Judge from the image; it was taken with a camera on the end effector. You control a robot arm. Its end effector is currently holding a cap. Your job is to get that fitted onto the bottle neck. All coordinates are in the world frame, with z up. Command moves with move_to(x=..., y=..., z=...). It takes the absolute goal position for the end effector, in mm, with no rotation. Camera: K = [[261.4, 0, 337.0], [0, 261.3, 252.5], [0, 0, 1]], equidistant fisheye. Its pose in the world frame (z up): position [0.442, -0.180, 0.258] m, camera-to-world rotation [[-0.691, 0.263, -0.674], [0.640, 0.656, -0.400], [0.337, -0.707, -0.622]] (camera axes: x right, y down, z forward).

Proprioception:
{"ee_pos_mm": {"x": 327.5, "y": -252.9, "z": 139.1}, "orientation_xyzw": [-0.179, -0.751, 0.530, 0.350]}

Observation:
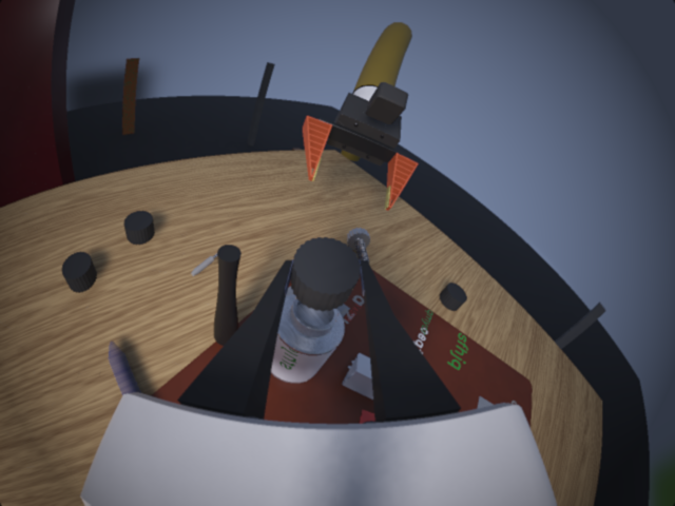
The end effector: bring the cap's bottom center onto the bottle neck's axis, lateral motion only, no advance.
move_to(x=325.2, y=-248.4, z=139.1)
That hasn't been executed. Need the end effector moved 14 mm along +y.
move_to(x=327.5, y=-238.9, z=139.1)
